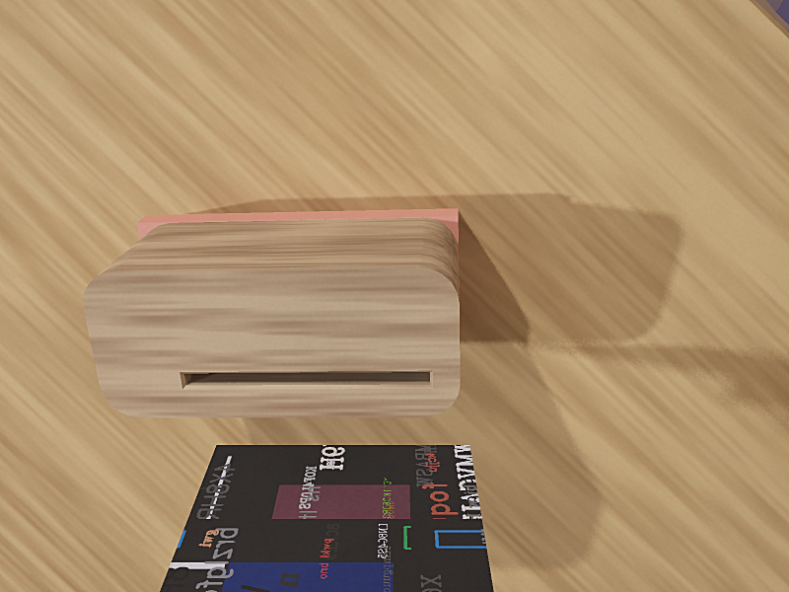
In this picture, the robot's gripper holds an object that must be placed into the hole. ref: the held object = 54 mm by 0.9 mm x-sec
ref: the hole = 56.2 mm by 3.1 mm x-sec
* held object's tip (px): (343, 446)
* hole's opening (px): (305, 380)
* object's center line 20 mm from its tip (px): (336, 504)
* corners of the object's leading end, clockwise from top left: (223, 444), (463, 444), (463, 448), (223, 448)
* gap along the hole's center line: 13.5 mm
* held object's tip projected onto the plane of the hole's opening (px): (350, 413)
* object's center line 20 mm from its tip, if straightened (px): (329, 505)
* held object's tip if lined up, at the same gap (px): (294, 411)
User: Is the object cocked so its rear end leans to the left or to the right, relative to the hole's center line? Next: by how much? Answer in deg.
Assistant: 3.5 degrees right
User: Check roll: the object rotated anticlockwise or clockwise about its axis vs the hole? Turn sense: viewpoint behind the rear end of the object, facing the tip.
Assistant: clockwise
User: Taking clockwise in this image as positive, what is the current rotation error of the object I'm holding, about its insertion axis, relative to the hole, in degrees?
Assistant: +2.3°
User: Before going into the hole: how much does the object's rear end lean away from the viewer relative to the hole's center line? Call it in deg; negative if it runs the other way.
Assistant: -1.5
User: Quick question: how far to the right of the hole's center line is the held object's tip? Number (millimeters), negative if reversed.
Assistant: 12.0
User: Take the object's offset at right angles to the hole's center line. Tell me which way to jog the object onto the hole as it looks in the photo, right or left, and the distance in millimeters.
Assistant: Left, 12.0 millimeters
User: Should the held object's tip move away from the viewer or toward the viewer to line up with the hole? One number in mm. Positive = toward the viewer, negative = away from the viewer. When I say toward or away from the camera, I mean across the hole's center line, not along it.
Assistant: 5.2
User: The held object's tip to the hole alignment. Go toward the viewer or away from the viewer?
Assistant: toward
